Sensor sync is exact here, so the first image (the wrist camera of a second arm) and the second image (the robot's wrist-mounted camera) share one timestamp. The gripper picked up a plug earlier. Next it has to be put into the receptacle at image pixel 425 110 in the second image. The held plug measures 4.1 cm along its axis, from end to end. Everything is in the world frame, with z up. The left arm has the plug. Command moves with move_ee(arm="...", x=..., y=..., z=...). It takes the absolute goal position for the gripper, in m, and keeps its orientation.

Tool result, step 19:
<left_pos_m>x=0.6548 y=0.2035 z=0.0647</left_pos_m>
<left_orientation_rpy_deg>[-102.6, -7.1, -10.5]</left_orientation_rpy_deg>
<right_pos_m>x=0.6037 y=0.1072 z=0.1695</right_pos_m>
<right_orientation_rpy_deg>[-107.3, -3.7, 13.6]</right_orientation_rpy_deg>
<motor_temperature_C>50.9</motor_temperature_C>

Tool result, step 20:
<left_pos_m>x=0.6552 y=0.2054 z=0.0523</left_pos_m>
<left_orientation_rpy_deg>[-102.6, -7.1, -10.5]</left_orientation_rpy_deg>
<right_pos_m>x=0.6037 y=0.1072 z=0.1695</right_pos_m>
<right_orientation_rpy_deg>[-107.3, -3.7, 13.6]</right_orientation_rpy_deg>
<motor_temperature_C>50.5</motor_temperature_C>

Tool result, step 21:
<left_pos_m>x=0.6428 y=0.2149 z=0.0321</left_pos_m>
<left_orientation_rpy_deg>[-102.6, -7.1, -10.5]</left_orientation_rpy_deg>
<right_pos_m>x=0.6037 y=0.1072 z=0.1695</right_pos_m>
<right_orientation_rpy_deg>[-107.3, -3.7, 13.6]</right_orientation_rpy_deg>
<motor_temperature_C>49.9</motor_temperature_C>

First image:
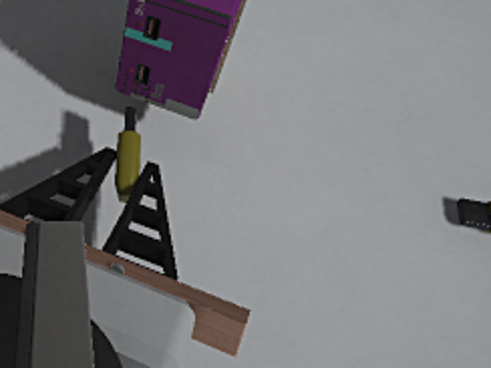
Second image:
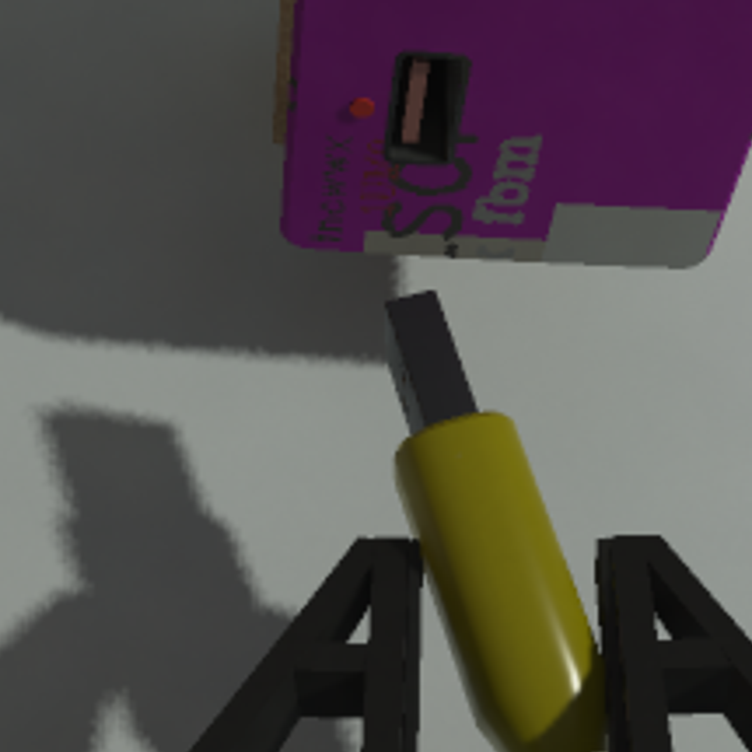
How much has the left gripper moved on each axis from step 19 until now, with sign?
x=-0.0120 y=0.0114 z=-0.0326

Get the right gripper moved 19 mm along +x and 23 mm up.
move_ee(arm="right", x=0.6227, y=0.1072, z=0.1925)
